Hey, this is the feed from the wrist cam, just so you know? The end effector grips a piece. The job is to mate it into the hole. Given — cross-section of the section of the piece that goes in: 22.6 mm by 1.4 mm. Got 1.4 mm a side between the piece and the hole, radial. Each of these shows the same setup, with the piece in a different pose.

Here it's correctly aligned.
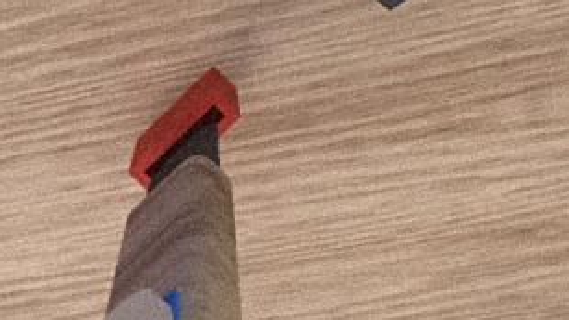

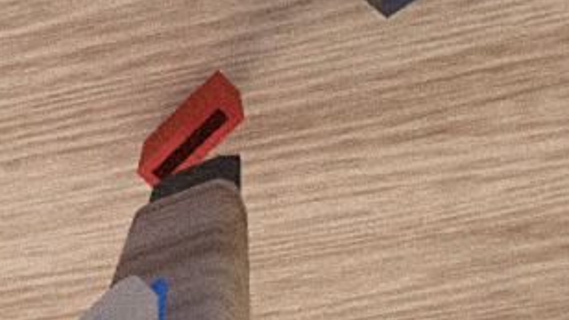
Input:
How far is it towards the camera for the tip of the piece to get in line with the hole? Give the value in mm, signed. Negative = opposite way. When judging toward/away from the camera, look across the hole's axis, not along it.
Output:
1.2

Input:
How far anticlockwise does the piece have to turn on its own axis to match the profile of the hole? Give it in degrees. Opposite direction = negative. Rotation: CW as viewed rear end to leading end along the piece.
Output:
23

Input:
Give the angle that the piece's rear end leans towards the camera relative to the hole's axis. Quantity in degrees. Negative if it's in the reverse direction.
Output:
2

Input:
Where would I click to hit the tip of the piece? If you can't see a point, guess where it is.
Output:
(198, 164)

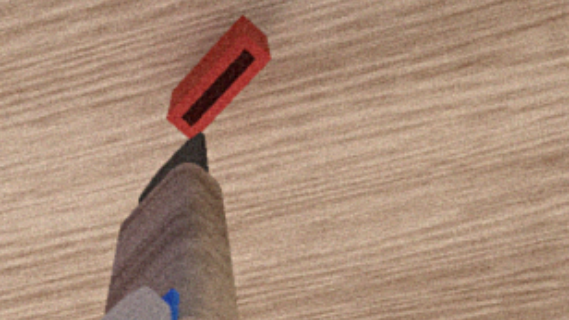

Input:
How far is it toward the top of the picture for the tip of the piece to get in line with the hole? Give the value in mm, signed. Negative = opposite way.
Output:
13.6

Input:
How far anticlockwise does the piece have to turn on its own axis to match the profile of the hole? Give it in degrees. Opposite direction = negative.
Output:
1

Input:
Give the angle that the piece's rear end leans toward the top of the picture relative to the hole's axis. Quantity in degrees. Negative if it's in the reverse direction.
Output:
3

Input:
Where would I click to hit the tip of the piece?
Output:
(172, 158)

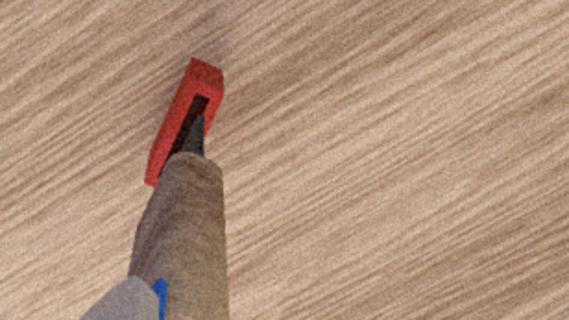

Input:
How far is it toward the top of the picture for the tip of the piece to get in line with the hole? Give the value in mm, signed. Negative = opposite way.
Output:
-0.9

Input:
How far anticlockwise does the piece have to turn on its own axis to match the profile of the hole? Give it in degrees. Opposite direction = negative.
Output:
0

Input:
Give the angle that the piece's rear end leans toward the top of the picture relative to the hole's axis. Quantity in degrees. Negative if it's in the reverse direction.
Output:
0

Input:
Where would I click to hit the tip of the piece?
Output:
(183, 147)

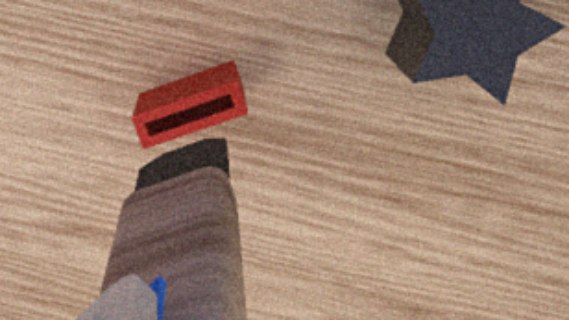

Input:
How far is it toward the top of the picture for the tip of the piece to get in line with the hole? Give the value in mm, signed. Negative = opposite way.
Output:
1.7

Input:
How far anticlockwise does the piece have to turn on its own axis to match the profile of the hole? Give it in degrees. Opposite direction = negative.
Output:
-1

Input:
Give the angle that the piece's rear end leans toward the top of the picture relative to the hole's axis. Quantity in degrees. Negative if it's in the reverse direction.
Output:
0

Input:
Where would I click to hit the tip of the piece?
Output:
(183, 147)

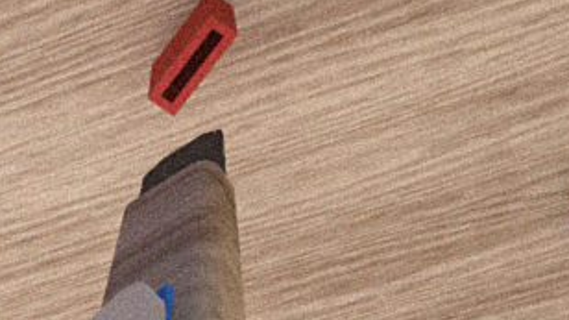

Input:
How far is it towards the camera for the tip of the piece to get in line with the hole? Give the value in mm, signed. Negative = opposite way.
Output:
7.0

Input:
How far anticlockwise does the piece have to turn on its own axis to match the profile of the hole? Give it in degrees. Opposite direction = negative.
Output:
20

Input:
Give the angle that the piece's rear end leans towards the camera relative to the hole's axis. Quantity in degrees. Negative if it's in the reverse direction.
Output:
6

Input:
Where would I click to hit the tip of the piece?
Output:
(183, 146)

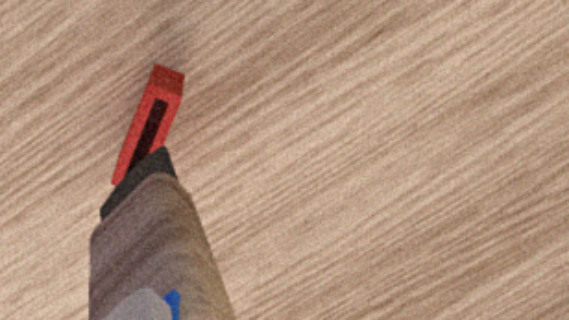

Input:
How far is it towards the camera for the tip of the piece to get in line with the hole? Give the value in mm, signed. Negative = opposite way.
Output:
0.9

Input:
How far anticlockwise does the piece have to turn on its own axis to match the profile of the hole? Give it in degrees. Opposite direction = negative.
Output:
23

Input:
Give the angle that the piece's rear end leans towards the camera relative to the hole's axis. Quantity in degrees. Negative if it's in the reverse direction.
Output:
5

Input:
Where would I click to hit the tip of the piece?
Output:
(132, 171)
